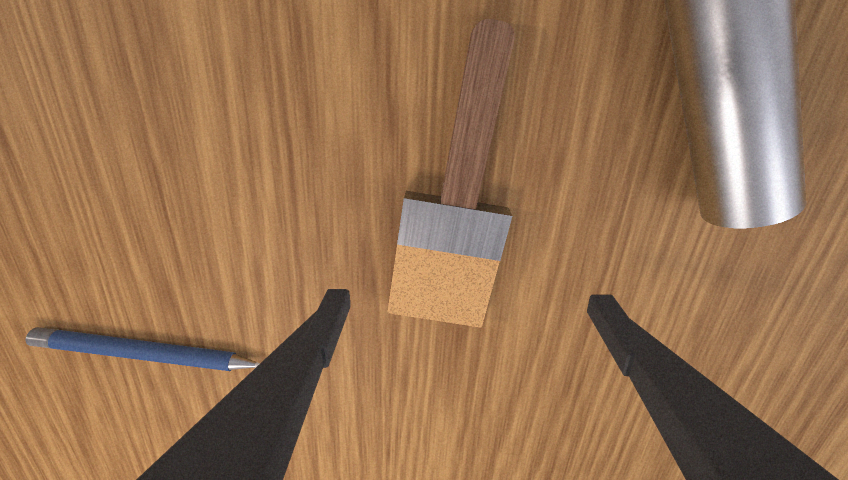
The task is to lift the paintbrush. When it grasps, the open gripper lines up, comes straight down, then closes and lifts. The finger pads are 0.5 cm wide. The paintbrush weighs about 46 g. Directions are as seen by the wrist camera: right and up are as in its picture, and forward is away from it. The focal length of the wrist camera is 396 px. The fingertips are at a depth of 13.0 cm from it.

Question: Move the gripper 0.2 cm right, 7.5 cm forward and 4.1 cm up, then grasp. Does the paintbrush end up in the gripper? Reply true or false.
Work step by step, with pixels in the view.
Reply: Open fingertips: [381, 198] and [531, 200]
Their height above the table: 0.6 cm
Way in: clear.
The fingers overlap it by 0.7 cm from their tips.
Width at the pads: 3.8 cm
Once gripped, the pads press on it about 10° from head-on.
Weight: about 46 g
Center of mass: [454, 219], 1.3 cm horizontally from the middle of where it's gripped
The pads can hold that.
Answer: true

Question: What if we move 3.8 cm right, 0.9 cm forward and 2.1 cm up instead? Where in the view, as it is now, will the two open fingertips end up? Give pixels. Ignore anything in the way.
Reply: [460, 235] and [684, 238]

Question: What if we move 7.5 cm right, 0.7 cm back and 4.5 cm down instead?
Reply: [582, 444] and [837, 453]

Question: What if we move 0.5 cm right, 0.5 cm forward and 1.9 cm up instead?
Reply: [366, 240] and [595, 243]

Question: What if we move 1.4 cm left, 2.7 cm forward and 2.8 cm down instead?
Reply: [327, 358] and [523, 363]

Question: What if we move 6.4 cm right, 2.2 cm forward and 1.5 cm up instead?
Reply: [526, 251] and [732, 254]

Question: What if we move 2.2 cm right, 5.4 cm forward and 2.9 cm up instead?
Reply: [418, 219] and [586, 222]

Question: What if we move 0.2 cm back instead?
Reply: [349, 299] and [590, 304]
